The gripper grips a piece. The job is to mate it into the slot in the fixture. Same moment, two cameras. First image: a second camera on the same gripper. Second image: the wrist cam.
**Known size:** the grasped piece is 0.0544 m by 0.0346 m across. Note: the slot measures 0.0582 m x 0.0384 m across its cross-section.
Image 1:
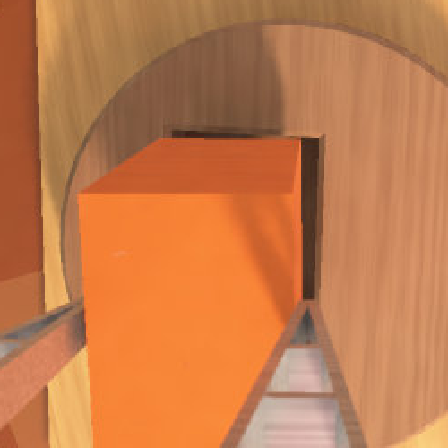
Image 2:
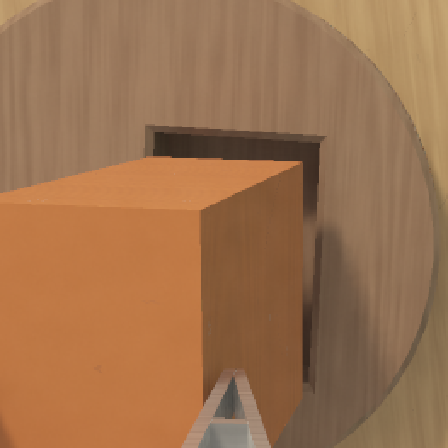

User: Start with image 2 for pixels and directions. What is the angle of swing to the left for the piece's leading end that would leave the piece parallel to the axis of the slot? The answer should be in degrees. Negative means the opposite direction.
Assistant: 5

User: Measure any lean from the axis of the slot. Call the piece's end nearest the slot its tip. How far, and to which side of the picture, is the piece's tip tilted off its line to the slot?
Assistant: 5° to the right

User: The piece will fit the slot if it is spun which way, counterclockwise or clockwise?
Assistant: clockwise

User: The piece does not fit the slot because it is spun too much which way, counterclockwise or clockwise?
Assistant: counterclockwise

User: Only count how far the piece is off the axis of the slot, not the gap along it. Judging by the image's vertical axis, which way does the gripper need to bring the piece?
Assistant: Up
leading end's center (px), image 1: x=233, y=244
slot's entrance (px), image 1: x=243, y=242
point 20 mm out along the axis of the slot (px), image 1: x=229, y=261
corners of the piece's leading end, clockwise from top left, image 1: x=159, y=138, x=300, y=139, x=302, y=343, x=168, y=346
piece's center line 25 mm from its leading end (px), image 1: x=223, y=268
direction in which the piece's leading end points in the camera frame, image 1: [-0.14, -0.21, 0.97]
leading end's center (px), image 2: x=227, y=279
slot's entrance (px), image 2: x=232, y=262
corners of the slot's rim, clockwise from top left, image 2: x=152, y=132, x=319, y=143, x=308, y=385, x=149, y=375
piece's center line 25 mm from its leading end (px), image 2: x=195, y=304
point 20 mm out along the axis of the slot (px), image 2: x=216, y=278
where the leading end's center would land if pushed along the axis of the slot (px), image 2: x=234, y=270
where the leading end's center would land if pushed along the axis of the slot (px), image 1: x=240, y=235

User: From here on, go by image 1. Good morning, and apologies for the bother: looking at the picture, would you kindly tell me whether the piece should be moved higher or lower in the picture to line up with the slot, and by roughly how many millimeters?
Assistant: Lower, by 2.1 mm

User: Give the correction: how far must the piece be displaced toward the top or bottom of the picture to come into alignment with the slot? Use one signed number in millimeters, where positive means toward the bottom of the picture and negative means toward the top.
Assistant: +2.1 mm
